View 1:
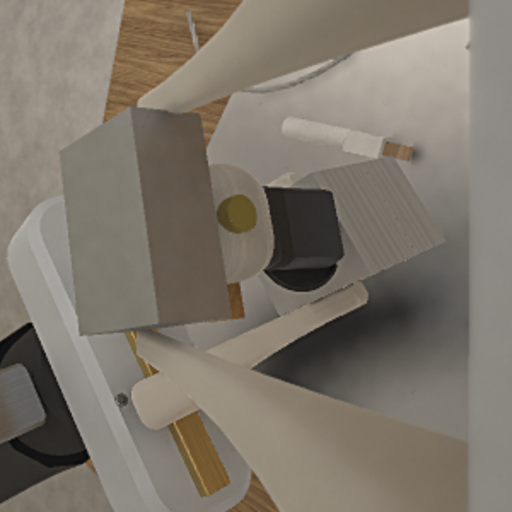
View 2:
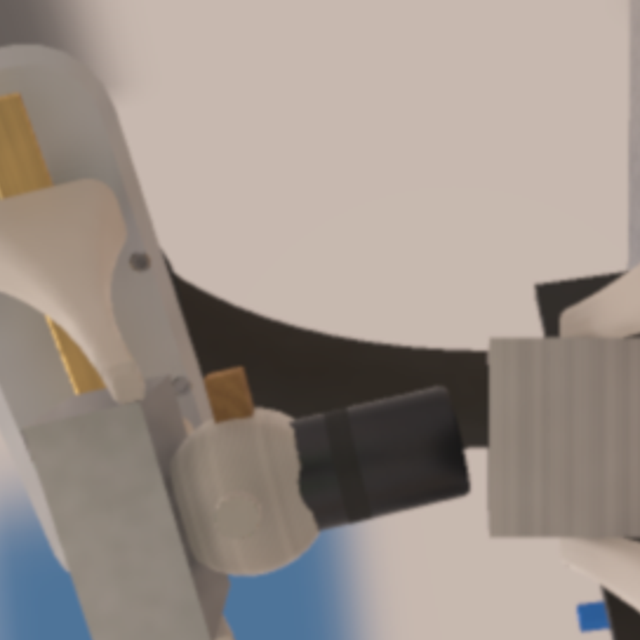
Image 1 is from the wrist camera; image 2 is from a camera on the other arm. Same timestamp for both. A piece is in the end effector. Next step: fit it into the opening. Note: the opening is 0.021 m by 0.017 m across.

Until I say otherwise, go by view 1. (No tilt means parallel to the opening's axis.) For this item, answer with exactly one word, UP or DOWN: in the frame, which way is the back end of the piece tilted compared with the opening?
UP
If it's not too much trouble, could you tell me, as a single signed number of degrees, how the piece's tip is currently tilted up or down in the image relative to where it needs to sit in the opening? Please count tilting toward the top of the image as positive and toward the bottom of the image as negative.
-12°
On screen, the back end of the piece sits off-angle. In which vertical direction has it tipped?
Up
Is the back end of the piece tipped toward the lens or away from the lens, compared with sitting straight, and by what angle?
Away from the lens, 8°
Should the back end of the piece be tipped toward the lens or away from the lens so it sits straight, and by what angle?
Toward the lens, 8°
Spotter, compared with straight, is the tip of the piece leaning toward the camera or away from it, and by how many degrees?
Toward the camera, 8°
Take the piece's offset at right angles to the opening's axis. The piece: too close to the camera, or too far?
Too close
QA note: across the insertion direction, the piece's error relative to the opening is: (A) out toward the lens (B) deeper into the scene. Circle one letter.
A
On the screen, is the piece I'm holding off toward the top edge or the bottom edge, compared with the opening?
top
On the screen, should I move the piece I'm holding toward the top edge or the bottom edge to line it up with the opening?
bottom
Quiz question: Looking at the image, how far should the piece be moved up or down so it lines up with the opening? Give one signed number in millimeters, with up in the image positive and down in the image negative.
-2.3 mm
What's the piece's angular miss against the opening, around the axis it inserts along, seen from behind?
14 degrees clockwise
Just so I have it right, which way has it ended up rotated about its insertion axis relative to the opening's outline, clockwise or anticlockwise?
Clockwise
